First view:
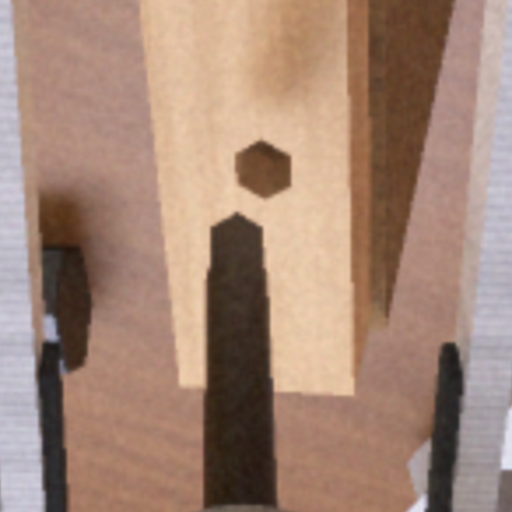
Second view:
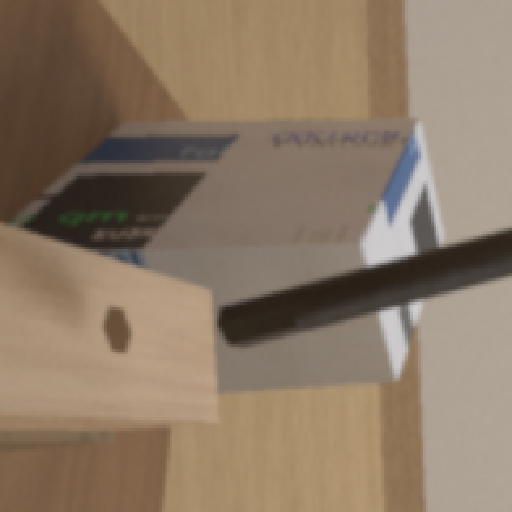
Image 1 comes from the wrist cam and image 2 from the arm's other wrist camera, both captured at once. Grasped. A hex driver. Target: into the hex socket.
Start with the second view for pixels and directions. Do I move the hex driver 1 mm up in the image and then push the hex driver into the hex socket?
Not yet. Tilt the hex driver's tail end 12° down in the image and 9° away from the camera, pivoting on its tip. Turn it 4° counterclockwise, as seen from its tail end. Then make that move, and guide it straight in.
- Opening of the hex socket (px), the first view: (263,170)
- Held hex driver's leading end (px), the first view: (236,240)
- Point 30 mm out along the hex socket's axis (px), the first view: (213,339)
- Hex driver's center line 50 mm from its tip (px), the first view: (240,476)
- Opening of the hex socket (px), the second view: (117,329)
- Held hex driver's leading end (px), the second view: (229,328)
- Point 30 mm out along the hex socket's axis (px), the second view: (362,317)
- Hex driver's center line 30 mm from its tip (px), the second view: (444,270)
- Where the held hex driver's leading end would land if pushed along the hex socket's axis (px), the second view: (117,334)
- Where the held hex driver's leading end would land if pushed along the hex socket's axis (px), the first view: (257,169)
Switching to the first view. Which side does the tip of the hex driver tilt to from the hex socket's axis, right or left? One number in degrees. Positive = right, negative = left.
-7
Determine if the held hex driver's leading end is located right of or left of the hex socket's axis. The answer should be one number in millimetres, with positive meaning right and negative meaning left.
-1
